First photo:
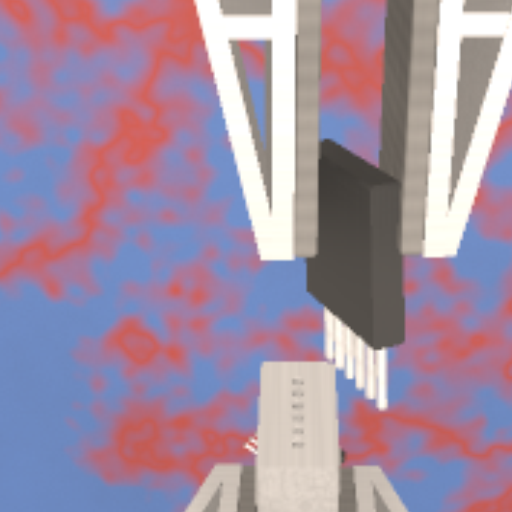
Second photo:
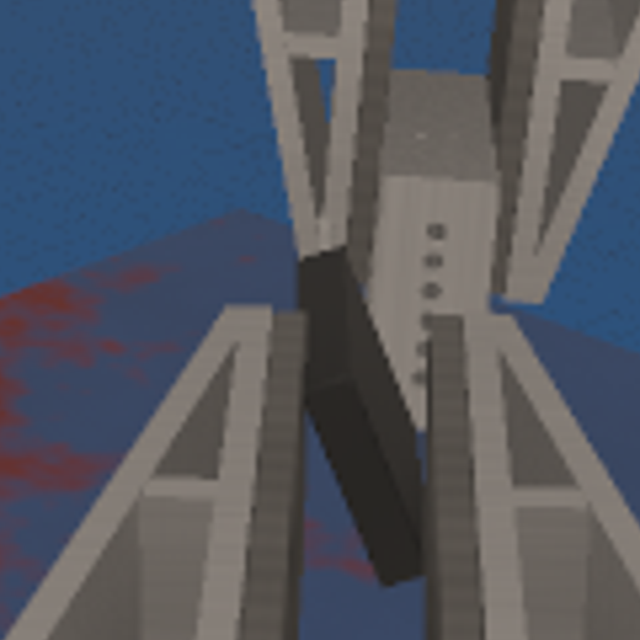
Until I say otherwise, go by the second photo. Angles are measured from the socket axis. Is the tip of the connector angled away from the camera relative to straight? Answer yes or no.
no
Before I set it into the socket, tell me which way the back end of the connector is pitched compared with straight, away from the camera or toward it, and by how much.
Away from the camera by 3.6°
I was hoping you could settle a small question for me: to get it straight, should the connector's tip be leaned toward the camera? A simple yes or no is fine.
No
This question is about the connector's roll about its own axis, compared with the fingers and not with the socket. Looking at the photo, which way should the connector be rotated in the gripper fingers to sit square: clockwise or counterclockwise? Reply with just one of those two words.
clockwise
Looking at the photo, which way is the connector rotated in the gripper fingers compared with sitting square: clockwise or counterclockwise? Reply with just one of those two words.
counterclockwise
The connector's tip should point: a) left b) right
b
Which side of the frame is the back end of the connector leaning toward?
Right
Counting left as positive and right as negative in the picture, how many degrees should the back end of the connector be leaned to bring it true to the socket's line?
2.7°
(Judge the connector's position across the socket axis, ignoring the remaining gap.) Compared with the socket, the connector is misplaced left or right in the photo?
Left
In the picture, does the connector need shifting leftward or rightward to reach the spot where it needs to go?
It needs shifting rightward.
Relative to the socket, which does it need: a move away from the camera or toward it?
away
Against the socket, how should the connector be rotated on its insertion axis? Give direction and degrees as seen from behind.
Clockwise 23.9°
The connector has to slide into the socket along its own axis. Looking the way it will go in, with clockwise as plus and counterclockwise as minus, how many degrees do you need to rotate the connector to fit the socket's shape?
+23.9°
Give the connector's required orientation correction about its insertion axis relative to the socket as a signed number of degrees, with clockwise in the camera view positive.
23.9°
